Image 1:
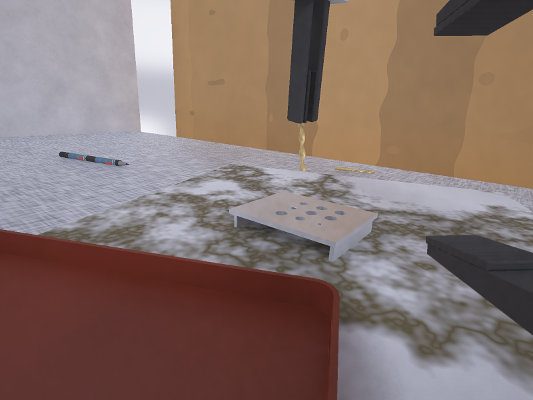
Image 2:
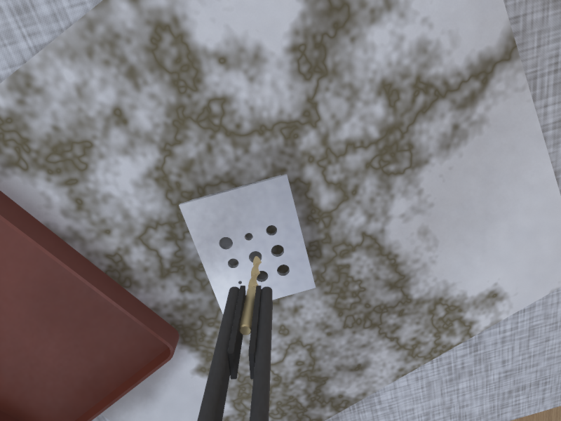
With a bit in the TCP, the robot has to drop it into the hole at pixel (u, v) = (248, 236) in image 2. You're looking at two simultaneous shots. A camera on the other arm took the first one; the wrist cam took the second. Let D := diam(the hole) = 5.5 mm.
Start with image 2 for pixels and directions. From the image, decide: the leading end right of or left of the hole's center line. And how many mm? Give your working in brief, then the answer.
Leading end at (257, 259), hole at (248, 236)
Gap along the axis ≈ 29.9 mm
Pushed straight in, it lands at (257, 238)
Its miss has a component of 8.3 px right
Scale that way ≈ 1.46 px/mm
Offset = 8.3 / 1.46 = 5.7 mm
So: 5.7 mm right
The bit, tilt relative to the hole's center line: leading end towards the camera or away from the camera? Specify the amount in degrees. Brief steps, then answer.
Leading end at (257, 259)
50 mm back along its center line: (248, 313)
If it were straight, that would be at (260, 316)
The difference has a component of 3.1 px towards the camera
At about 2.01 px/mm, that's 3.1 / 2.01 = 1.5 mm
Its tail end leans asin(1.5 / 50) = 2° that way, so its leading end points away from the camera
So: 2° away
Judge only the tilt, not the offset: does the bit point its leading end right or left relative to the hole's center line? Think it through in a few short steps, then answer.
Leading end at (257, 259)
50 mm back along its center line: (248, 313)
If it were straight, that would be at (260, 316)
The difference has a component of 11.9 px left
At about 2.43 px/mm, that's 11.9 / 2.43 = 4.9 mm
Its tail end leans asin(4.9 / 50) = 6° that way, so its leading end points right
So: right
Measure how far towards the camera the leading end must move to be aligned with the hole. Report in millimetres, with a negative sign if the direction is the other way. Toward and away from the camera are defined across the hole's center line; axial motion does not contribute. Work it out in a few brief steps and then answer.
Image 2: leading end at (257, 259), hole at (248, 236)
Image 1: leading end at (302, 170), hole at (293, 208)
Let g be the gap along the axis, d the offset away from image 2's camera, and s the offset to the right in image 2
s ≈ 5.7 mm
In image 2 it looks 13.0 mm out along the axis: 0.4 g + 0.92 d - 0.03 s = 13.0
In image 1 it looks 29.3 mm out along the axis: 0.95 g - 0.23 d + 0.21 s = 29.3
Solving: g = 29.9 mm, d = 1.3 mm
So: +1.3
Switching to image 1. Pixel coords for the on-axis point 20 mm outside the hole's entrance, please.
(294, 183)
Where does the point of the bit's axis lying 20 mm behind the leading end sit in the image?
(302, 144)
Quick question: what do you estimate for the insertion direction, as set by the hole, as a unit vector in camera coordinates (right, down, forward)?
[-0.04, 0.96, 0.29]
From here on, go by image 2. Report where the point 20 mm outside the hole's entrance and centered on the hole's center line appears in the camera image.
(248, 249)
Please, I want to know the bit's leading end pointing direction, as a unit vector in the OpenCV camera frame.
[0.00, -0.28, 0.96]
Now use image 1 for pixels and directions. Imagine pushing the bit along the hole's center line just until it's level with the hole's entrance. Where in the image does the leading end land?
(299, 207)
